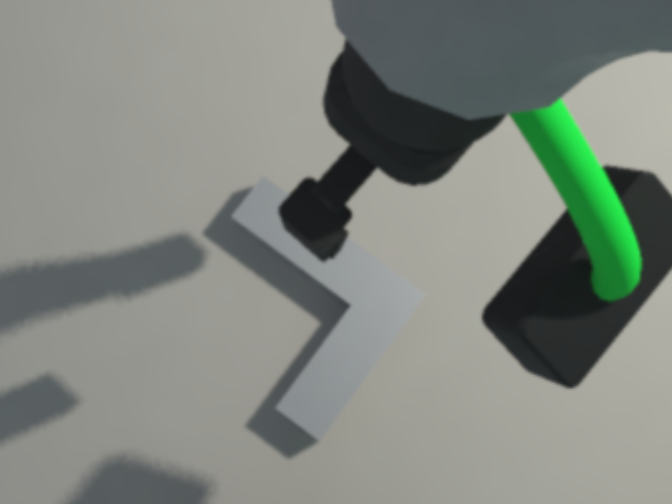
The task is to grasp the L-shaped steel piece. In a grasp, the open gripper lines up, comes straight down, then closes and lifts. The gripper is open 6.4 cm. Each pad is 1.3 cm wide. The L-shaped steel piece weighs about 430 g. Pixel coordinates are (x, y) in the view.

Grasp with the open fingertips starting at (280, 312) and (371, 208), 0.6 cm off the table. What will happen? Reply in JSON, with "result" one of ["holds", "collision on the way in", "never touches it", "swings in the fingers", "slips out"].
{"result": "holds"}
